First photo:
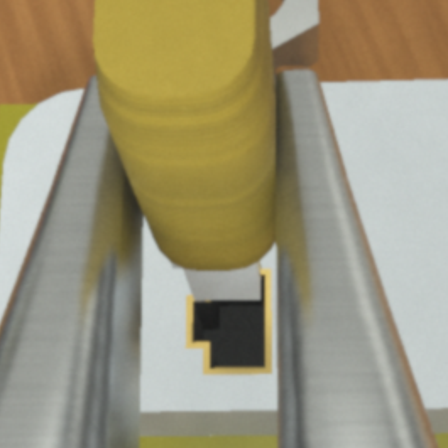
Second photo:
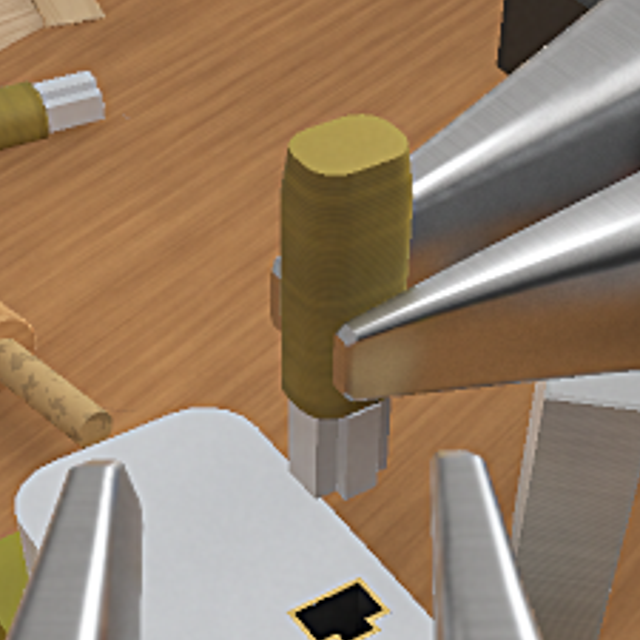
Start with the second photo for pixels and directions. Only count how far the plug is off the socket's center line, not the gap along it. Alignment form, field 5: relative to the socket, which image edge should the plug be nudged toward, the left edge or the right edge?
Right edge
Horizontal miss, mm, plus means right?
-0.9 mm
